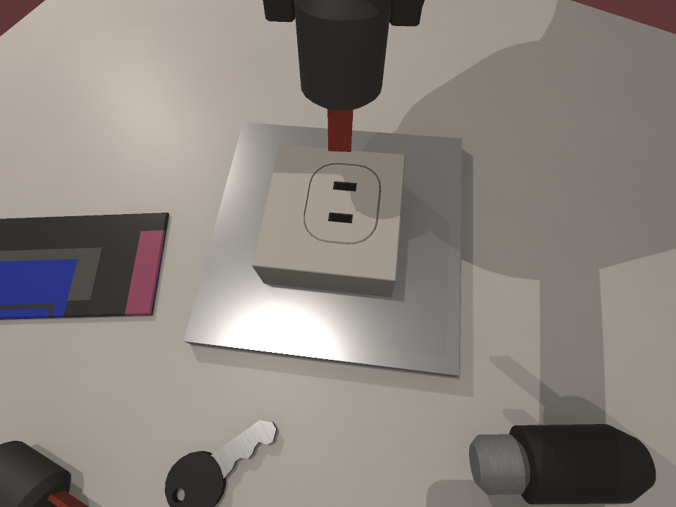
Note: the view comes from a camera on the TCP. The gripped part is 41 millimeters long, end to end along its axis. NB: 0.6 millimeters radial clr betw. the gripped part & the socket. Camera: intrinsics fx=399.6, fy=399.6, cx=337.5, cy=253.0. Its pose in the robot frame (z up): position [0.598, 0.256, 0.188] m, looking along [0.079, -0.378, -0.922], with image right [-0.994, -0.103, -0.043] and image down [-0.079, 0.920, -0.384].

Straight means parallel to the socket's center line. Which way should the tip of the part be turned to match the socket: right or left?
Right

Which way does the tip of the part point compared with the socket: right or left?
Left

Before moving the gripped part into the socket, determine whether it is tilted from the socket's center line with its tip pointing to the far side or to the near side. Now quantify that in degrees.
near side, 9.8 deg

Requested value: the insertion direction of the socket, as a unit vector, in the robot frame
[0.00, 0.00, -1.00]

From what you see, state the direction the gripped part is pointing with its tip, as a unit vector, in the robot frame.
[0.03, 0.18, -0.98]

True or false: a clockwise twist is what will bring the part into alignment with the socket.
True

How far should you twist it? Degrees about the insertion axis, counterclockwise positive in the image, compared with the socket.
-4.3

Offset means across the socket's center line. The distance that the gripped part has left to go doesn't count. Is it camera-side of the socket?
No.

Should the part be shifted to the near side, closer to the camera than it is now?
Yes

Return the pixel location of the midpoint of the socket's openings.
[342, 201]

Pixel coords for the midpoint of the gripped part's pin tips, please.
[340, 134]

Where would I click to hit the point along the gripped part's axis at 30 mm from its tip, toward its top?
[342, 28]

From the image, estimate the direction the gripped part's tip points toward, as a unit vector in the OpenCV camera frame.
[-0.01, 0.54, 0.84]

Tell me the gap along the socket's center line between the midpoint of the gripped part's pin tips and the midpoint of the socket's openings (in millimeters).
30.2 mm
